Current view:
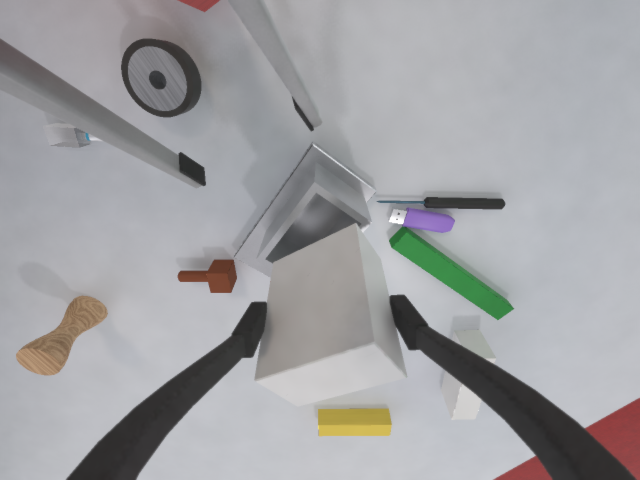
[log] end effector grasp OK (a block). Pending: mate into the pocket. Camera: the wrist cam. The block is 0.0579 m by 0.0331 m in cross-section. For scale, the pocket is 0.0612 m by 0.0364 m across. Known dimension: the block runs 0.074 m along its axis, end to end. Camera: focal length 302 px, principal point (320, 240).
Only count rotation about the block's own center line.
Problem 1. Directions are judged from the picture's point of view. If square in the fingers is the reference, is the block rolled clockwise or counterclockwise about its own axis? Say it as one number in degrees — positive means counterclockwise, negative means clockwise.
29
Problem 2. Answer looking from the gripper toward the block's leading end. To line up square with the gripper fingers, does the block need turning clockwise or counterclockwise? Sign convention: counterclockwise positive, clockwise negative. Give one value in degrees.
-29
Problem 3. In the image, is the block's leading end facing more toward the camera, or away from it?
Away
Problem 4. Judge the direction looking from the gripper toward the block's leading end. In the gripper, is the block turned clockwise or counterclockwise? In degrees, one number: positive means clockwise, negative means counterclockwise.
-29
